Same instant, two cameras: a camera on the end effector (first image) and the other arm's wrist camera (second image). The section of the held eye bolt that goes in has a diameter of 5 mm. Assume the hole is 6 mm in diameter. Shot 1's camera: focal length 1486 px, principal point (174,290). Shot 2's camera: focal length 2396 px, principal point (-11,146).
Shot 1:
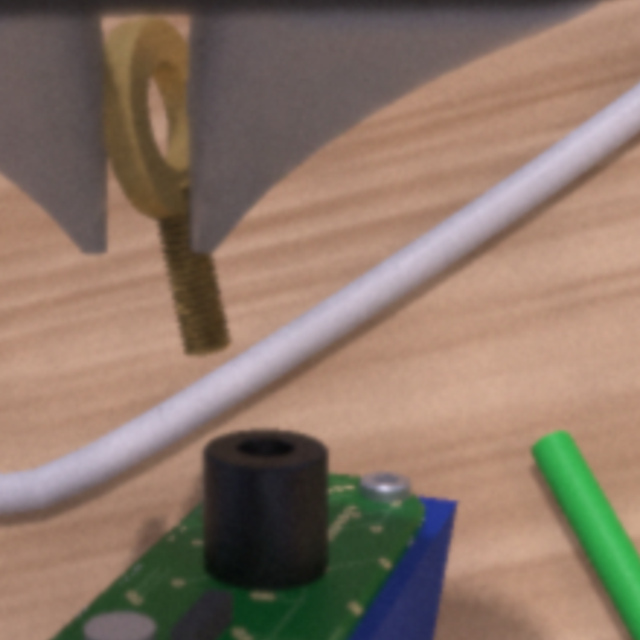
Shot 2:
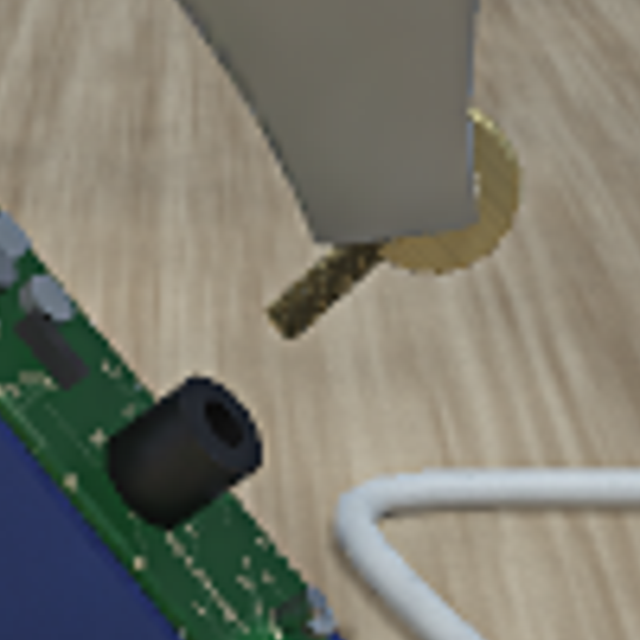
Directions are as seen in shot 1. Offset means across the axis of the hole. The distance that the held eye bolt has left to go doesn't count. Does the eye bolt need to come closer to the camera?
No.

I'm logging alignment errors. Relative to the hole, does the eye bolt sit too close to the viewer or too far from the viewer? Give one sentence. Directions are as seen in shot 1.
It sits too close to the viewer.

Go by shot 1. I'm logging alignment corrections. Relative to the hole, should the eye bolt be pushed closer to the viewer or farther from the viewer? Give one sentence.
It should be pushed farther from the viewer.

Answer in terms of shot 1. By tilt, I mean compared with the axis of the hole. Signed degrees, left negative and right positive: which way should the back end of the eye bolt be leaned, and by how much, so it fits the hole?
+11.1°

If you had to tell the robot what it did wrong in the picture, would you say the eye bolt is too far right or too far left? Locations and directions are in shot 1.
I'd say it's too far left.

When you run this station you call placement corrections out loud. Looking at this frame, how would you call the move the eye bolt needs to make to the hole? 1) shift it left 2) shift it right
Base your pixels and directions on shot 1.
2

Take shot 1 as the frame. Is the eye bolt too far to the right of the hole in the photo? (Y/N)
N
